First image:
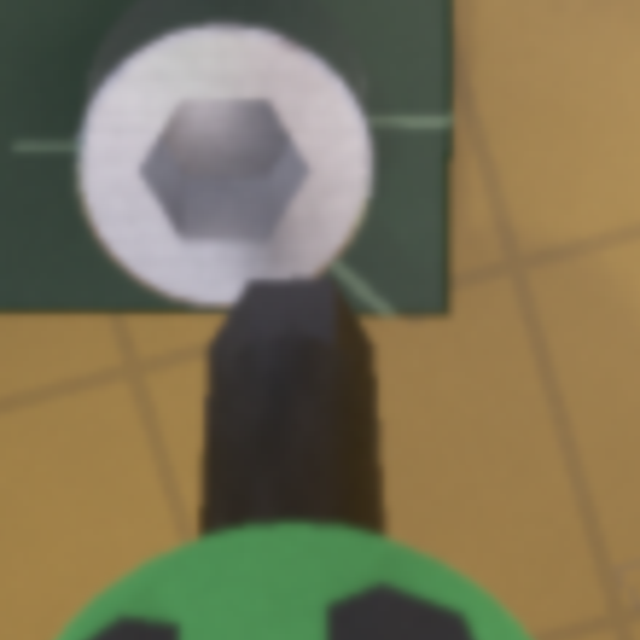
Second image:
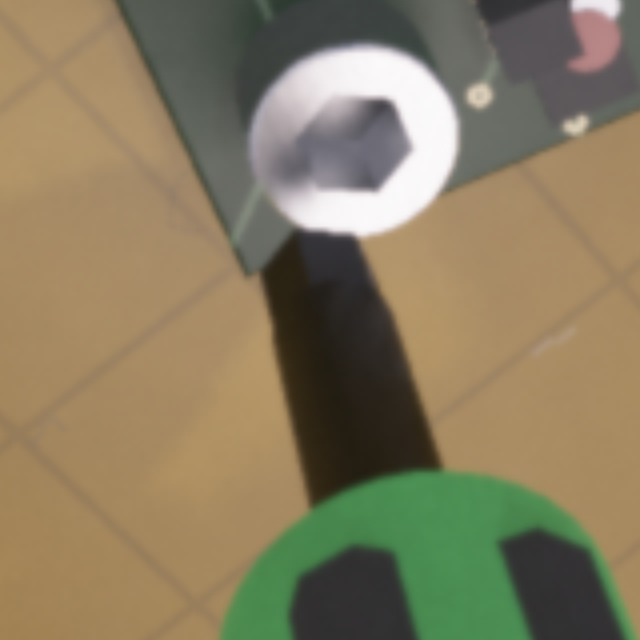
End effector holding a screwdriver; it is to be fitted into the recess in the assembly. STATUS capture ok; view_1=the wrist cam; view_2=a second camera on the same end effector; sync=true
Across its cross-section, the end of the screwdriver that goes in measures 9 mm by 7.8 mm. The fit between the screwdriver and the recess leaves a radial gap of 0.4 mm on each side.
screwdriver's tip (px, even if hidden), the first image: [291, 342]
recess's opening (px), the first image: [224, 170]
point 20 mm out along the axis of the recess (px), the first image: [218, 302]
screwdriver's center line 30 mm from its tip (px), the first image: [292, 593]
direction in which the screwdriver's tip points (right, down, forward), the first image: [0.00, -0.21, 0.98]
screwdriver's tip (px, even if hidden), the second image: [317, 271]
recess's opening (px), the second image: [355, 144]
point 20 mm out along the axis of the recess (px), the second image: [394, 258]
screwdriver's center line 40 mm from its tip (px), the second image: [399, 569]
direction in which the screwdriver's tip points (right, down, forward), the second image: [-0.23, -0.35, 0.91]
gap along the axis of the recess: 10.1 mm
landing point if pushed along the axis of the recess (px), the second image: [301, 214]
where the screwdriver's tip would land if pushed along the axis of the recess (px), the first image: [290, 273]

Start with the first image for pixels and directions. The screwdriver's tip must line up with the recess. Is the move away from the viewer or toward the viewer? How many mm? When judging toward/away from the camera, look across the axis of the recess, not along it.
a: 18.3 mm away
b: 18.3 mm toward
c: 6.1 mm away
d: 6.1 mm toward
d

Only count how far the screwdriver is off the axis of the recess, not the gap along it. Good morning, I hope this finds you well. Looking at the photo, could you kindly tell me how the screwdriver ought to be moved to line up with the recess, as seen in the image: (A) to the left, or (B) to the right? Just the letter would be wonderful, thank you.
A

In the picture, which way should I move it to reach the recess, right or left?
left

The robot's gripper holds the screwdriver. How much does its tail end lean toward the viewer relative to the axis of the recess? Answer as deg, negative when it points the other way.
0
